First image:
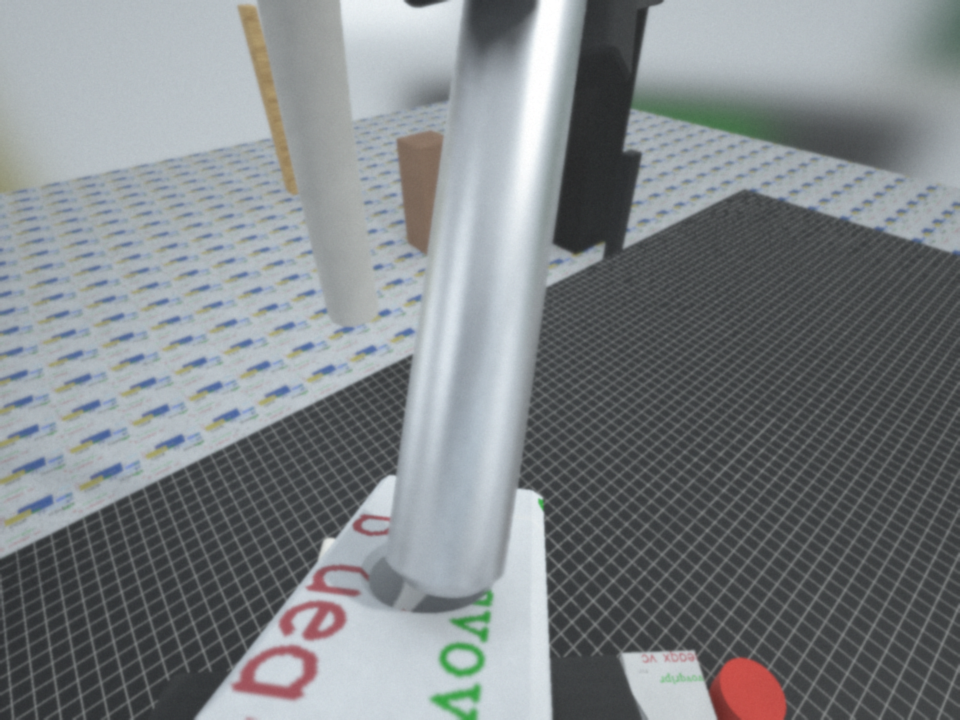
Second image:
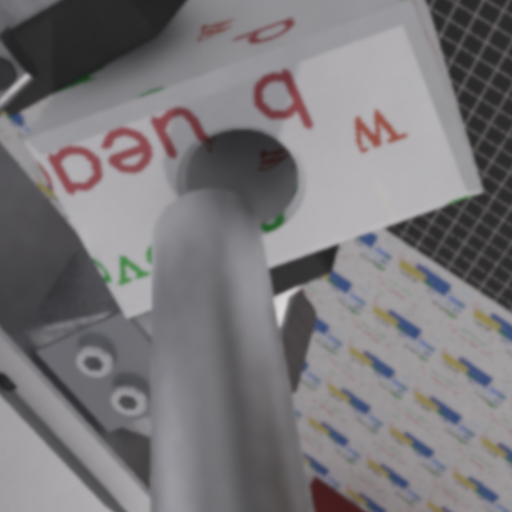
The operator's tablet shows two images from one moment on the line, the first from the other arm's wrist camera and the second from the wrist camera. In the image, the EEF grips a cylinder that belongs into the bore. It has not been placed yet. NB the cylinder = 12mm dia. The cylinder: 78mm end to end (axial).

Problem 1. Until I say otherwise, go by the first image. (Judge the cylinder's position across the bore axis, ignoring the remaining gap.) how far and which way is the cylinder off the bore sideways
1.5 mm right
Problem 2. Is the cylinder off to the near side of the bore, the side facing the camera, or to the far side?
near
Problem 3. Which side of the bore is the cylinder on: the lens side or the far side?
the lens side
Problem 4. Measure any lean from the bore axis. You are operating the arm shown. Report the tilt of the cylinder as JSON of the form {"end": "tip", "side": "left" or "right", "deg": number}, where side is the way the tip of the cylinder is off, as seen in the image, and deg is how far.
{"end": "tip", "side": "left", "deg": 5}
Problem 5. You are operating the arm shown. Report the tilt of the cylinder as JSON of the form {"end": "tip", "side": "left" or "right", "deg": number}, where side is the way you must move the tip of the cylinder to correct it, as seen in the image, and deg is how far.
{"end": "tip", "side": "right", "deg": 5}
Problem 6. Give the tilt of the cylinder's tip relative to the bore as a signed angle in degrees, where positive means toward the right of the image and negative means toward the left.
-5°
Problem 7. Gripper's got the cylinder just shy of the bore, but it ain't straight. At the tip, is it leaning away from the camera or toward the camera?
Toward
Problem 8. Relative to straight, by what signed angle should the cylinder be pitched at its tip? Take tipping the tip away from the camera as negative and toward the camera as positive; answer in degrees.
-8°
